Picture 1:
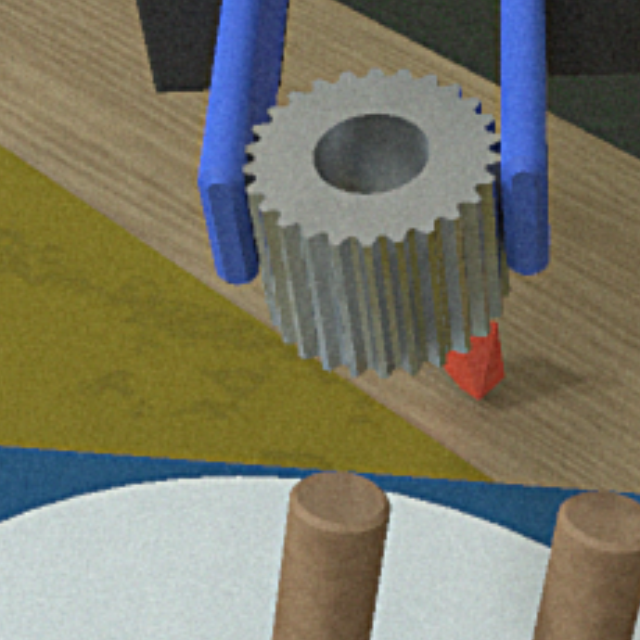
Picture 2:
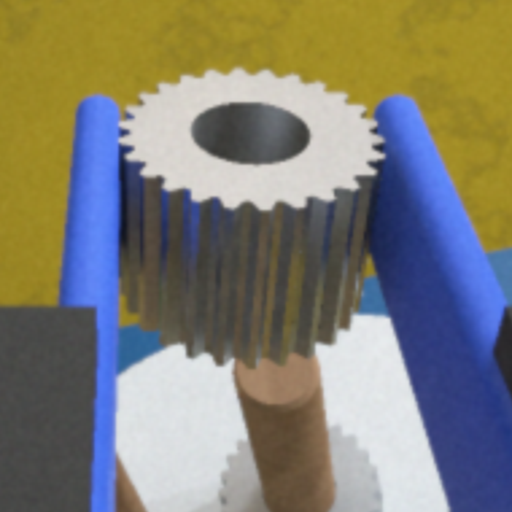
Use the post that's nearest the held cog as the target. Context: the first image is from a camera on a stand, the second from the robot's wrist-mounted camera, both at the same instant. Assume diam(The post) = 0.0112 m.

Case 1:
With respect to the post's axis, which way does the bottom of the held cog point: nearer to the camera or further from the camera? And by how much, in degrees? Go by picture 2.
Nearer, 16 deg
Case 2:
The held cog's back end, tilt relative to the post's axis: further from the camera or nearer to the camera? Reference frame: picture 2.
Further
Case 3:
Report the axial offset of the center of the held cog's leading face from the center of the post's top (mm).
25.2 mm
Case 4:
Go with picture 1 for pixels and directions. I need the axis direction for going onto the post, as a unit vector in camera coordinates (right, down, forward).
[-0.13, 0.84, 0.53]
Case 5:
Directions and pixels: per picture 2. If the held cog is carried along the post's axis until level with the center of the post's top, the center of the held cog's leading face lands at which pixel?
[262, 389]
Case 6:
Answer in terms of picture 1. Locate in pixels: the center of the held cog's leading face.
[388, 287]
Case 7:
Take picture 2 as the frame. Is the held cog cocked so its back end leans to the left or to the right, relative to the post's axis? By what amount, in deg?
Right, 12 deg
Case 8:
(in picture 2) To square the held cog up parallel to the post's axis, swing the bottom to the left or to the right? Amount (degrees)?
Right, 12 deg
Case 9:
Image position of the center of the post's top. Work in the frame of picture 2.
[275, 368]
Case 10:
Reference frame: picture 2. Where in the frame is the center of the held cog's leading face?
[239, 282]
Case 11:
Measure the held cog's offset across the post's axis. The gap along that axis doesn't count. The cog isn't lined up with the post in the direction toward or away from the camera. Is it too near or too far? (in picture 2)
Too near
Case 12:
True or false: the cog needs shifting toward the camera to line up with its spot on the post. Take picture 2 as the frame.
False
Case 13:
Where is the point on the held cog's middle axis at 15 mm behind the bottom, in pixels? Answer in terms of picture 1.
[374, 181]
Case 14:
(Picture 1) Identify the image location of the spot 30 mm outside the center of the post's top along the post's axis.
[374, 256]
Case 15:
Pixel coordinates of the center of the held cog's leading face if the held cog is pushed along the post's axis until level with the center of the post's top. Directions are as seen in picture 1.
[359, 485]
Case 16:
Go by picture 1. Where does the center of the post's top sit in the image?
[340, 496]
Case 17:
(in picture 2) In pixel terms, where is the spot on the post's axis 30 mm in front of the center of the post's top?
[249, 233]
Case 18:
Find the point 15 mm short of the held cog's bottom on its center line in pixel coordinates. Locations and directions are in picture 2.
[247, 164]
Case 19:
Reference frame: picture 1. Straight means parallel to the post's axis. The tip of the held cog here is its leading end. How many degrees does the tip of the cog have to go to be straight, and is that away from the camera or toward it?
17°, toward the camera
